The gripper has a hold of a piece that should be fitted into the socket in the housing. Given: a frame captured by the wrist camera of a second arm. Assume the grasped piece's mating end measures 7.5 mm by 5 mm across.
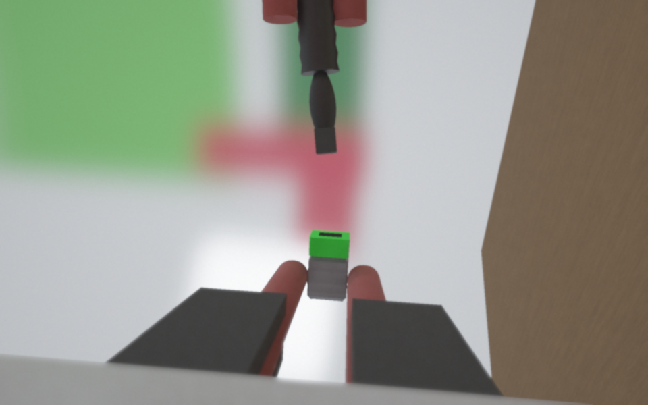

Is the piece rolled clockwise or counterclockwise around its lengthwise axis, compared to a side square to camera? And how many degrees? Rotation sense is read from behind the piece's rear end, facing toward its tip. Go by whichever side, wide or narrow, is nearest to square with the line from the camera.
3 degrees clockwise
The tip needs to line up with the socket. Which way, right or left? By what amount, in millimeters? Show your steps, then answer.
Tip at (326, 153), socket at (330, 234)
Gap along the axis ≈ 29.9 mm
Pushed straight in, it lands at (322, 234)
Its miss has a component of 8.1 px left
Scale that way ≈ 2.7 px/mm
Offset = 8.1 / 2.7 = 3.0 mm
Final answer: 3.0 mm right
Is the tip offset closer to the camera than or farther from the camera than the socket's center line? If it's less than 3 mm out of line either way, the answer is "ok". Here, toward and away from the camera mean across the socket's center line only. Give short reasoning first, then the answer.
Tip at (326, 153), socket at (330, 234)
Gap along the axis ≈ 29.9 mm
Pushed straight in, it lands at (322, 234)
Its miss has a component of 0.2 px closer to the camera
Scale that way ≈ 0.64 px/mm
Offset = 0.2 / 0.64 = 0.3 mm
Final answer: ok
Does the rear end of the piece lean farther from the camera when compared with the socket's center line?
Yes
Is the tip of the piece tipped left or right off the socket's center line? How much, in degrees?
8 degrees right
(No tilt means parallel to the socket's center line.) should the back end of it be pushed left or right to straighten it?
right
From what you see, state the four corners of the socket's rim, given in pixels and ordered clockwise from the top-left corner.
(319, 232), (342, 233), (341, 237), (318, 235)
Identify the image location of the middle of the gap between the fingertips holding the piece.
(315, 21)
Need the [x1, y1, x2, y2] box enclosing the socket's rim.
[318, 232, 342, 237]
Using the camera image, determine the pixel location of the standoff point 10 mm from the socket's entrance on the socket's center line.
(331, 208)
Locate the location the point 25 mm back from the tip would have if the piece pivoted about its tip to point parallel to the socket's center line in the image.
(330, 81)
